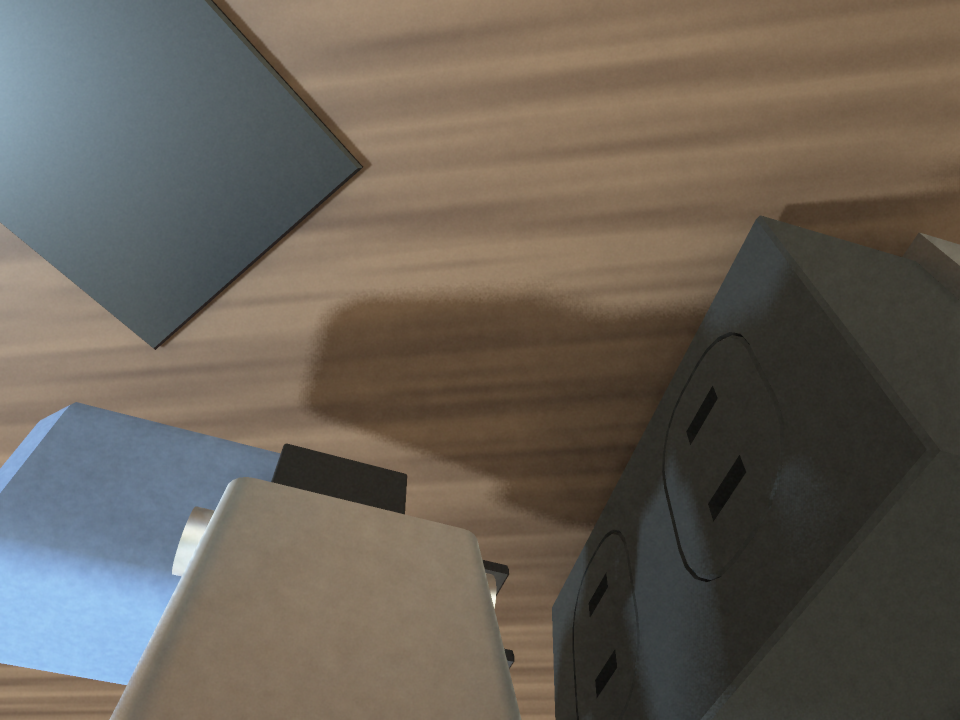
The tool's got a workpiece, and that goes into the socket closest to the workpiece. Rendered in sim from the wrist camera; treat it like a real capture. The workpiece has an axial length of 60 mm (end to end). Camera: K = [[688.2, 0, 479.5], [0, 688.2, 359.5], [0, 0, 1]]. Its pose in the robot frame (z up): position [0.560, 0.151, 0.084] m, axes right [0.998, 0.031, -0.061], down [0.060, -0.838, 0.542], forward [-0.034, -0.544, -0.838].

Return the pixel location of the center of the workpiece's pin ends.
[503, 625]

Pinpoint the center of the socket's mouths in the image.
[601, 632]

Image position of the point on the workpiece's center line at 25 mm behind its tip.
[313, 584]

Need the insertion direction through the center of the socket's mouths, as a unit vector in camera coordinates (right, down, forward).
[0.96, 0.25, 0.09]

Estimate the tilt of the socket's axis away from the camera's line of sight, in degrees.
70.5

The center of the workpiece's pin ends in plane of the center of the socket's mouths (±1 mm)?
No

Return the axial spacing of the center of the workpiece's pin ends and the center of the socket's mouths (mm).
15.4

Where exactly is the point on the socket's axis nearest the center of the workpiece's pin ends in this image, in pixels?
[497, 608]

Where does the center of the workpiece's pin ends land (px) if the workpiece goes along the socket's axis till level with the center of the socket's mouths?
[616, 650]

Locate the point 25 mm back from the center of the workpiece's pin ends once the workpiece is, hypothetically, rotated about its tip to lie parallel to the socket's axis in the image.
[313, 582]

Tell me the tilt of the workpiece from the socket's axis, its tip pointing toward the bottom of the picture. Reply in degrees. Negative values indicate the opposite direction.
-0.5

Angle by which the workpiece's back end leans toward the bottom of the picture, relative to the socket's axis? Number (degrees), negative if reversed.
0.5

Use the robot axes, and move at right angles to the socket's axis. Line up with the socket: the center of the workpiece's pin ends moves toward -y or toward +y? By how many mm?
3.9 mm -y

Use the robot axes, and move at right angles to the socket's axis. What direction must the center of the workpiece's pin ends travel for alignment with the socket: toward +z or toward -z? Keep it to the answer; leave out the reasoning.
-z

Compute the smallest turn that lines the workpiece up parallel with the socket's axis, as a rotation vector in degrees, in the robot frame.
[-1, -4, 5]

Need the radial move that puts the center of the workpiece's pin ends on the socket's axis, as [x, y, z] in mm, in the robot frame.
[-0.9, -3.9, -5.4]

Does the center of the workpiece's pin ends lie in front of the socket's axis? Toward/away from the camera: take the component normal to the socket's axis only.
Yes

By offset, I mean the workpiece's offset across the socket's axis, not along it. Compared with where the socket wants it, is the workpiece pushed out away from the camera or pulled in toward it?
Pulled in

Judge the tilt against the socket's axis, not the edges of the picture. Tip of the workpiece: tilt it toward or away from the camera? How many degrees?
Toward, 6.6°

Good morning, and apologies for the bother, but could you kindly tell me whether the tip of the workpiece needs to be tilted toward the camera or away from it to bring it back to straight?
Toward
